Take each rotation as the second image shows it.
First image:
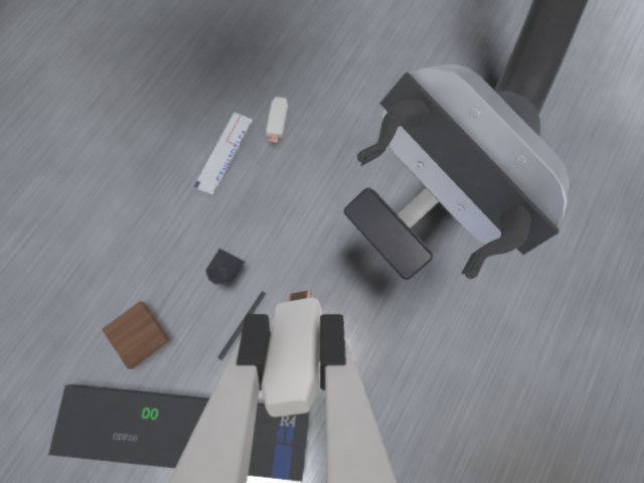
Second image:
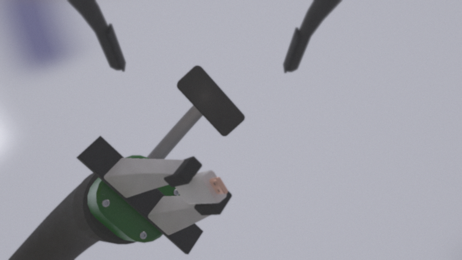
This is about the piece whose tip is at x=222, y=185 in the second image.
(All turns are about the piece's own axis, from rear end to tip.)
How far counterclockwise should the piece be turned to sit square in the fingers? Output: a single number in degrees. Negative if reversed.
15
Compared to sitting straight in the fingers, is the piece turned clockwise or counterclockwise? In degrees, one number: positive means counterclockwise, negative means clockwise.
-15
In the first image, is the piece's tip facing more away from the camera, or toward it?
away
